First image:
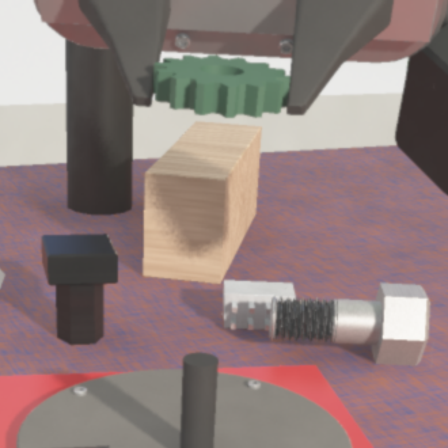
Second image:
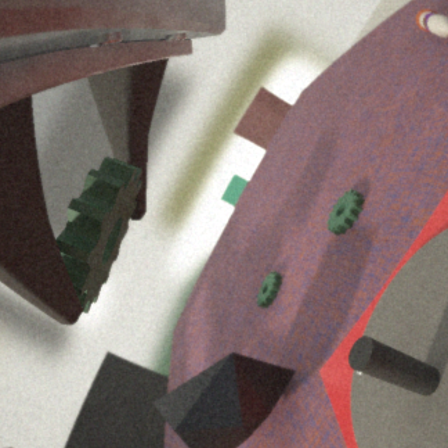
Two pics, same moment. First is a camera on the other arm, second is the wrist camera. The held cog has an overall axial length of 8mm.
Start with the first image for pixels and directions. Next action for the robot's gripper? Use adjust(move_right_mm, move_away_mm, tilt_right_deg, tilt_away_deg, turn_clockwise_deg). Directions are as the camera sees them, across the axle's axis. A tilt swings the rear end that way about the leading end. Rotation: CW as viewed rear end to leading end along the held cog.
adjust(-2.1, -0.8, -2, 4, 0)
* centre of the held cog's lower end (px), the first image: (219, 99)
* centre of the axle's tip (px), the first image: (200, 359)
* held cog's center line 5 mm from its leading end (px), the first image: (221, 81)
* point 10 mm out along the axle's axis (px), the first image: (202, 330)
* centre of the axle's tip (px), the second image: (360, 352)
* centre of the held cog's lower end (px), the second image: (112, 241)
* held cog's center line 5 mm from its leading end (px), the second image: (95, 234)
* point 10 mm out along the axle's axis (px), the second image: (336, 342)
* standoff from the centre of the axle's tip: 0.0806 m
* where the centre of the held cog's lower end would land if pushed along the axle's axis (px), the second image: (362, 355)
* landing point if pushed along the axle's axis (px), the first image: (207, 358)
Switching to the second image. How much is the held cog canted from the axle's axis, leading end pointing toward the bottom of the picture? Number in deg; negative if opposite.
-4
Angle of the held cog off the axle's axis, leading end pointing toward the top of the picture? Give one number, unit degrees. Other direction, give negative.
4
